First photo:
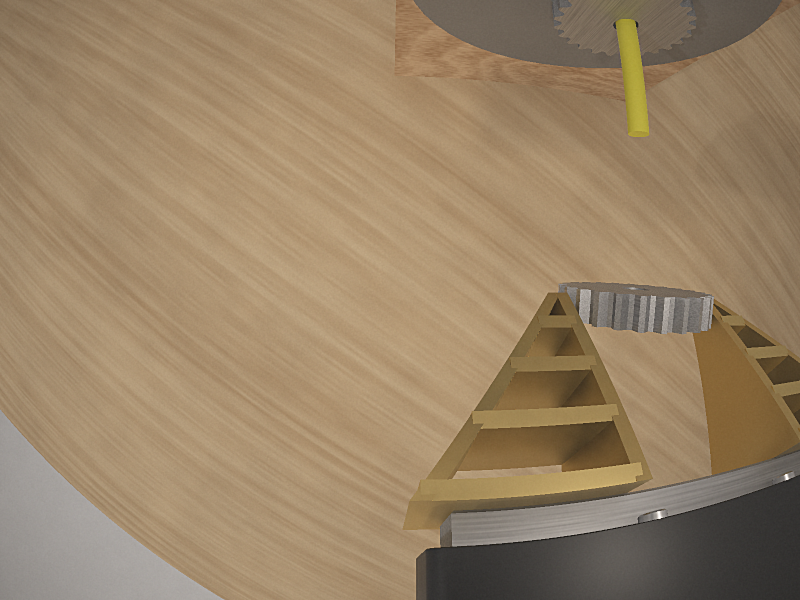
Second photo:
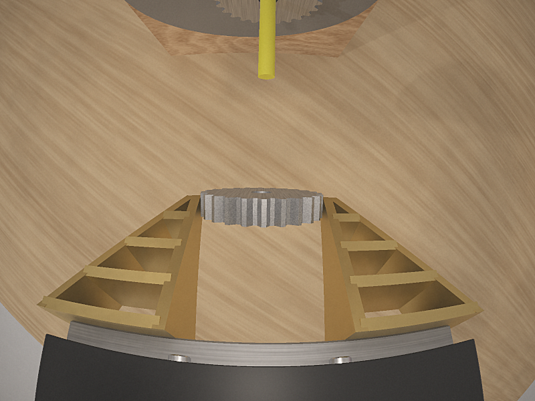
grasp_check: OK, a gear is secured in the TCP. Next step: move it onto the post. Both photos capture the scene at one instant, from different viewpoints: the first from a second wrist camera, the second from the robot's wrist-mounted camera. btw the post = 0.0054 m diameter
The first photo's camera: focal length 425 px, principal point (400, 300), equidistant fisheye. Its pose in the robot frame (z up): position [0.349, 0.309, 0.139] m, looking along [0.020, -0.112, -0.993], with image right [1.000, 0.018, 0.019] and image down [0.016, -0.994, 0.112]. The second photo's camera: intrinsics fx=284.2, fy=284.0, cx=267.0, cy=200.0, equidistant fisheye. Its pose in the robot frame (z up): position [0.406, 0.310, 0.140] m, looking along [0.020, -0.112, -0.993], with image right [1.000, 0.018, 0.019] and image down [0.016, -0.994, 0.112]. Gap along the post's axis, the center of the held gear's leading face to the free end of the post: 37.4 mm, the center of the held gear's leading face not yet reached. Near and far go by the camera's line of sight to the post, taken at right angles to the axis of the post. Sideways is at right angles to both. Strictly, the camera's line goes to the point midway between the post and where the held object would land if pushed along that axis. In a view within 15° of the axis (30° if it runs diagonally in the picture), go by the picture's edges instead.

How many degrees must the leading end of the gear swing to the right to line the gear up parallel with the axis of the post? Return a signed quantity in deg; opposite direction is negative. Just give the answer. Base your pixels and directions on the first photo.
-0.3
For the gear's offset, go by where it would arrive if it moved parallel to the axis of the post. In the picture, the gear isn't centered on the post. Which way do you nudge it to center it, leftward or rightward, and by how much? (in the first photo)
Rightward, 0.7 mm
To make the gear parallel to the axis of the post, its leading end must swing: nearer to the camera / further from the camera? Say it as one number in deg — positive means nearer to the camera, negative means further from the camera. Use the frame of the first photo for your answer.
-0.3
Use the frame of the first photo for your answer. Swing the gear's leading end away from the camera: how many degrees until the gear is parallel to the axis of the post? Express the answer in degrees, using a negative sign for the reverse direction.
0.3
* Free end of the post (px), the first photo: (638, 134)
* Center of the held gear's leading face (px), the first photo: (636, 288)
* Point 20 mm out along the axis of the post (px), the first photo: (641, 215)
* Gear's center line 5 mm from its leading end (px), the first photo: (634, 309)
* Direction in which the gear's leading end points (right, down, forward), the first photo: [0.02, -0.99, -0.12]
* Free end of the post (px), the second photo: (266, 76)
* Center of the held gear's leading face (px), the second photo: (261, 192)
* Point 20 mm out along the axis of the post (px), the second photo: (265, 137)
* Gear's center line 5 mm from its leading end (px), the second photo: (261, 207)
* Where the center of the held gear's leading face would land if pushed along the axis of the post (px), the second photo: (264, 76)
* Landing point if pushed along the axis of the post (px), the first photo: (635, 133)
